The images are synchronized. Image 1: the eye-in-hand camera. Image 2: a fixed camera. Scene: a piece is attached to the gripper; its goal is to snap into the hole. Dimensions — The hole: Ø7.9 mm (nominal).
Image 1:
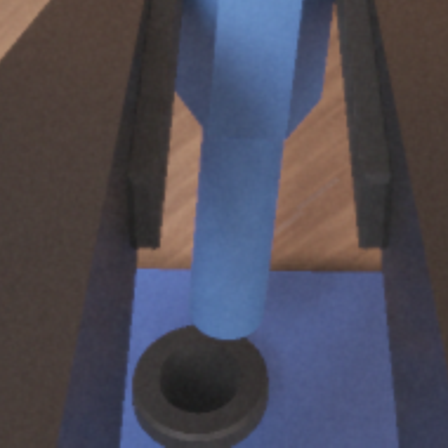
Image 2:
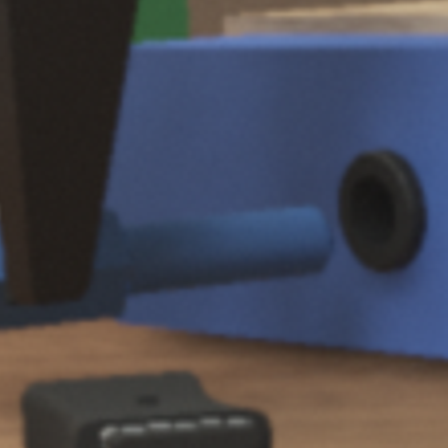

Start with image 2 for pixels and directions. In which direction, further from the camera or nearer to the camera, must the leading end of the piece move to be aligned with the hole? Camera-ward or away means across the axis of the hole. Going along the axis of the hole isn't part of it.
Nearer
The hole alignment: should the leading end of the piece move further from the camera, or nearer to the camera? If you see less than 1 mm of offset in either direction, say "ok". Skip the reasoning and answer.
Nearer
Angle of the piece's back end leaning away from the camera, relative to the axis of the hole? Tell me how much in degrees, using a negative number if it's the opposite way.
4.7
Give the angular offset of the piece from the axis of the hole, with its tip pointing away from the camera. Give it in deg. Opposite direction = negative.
-4.7
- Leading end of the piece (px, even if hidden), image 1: (225, 315)
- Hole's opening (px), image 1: (200, 376)
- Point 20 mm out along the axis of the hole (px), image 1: (195, 218)
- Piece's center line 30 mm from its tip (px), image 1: (250, 60)
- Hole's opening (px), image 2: (372, 211)
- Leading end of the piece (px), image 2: (320, 239)
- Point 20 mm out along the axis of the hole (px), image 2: (219, 229)
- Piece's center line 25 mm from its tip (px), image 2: (115, 261)
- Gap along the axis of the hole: 5.3 mm
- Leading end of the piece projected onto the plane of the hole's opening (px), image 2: (360, 234)
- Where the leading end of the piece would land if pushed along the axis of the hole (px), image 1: (226, 354)
